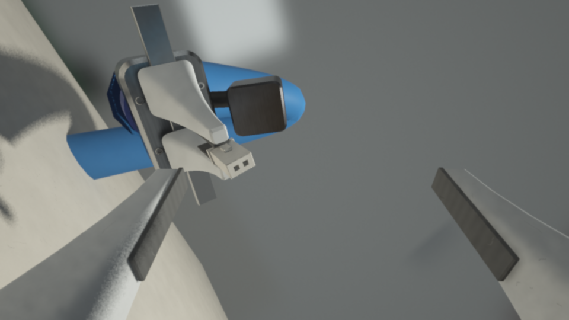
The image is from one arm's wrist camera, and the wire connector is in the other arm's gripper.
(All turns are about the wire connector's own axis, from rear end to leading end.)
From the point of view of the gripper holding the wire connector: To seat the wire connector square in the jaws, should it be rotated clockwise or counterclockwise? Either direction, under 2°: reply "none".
Counterclockwise
